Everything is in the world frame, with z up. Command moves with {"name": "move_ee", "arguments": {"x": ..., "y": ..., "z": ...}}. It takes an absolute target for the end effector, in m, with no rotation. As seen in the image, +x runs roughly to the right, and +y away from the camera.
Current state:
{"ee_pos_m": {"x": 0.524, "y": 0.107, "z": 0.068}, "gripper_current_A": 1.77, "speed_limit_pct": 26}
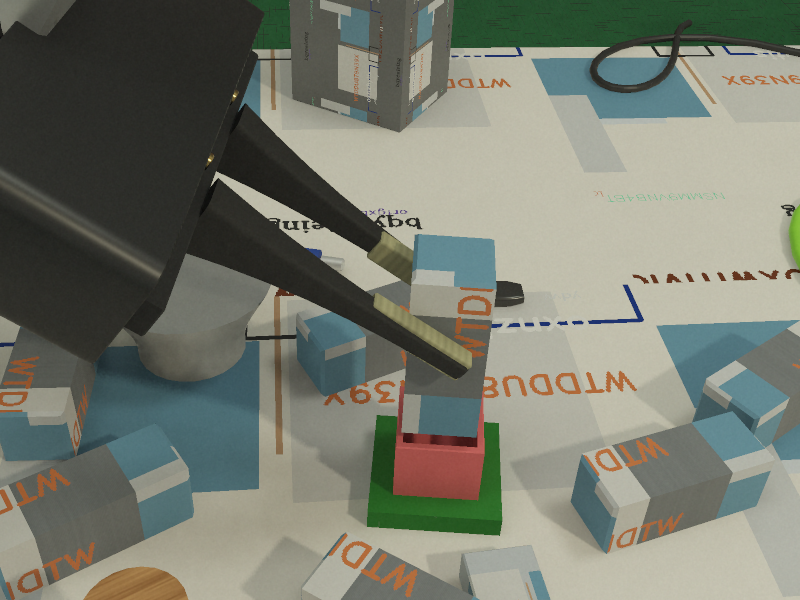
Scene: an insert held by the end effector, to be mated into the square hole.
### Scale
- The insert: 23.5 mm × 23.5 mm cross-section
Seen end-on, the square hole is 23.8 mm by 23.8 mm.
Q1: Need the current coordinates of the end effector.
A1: {"x": 0.524, "y": 0.107, "z": 0.068}
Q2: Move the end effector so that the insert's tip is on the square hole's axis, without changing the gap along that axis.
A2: {"name": "move_ee", "arguments": {"x": 0.525, "y": 0.108, "z": 0.068}}
